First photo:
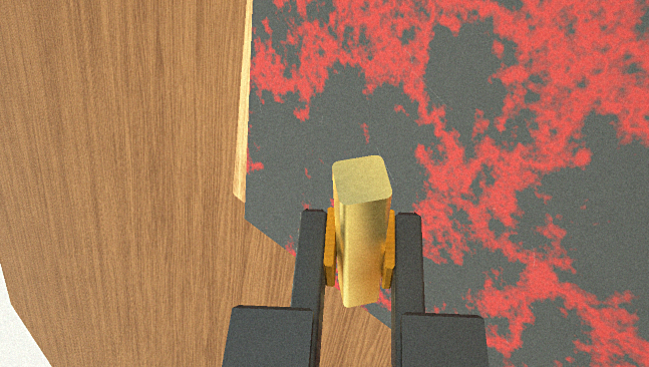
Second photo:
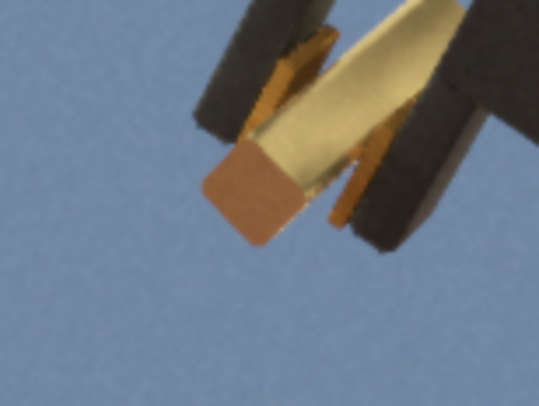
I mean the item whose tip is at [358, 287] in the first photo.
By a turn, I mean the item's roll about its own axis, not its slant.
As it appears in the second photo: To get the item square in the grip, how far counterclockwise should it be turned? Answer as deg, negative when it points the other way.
14
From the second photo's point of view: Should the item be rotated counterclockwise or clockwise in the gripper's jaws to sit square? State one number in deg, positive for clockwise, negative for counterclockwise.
-14
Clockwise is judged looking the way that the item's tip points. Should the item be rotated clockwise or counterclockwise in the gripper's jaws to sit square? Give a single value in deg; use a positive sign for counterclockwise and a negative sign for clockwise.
-14
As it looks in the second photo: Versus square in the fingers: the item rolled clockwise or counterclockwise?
Clockwise
